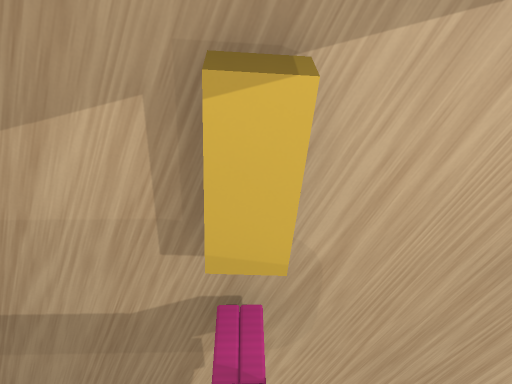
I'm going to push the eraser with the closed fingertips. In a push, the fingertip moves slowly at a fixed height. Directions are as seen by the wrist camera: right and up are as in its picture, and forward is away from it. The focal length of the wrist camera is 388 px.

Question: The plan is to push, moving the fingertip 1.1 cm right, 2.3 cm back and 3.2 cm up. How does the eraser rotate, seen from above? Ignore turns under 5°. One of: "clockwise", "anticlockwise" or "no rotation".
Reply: anticlockwise
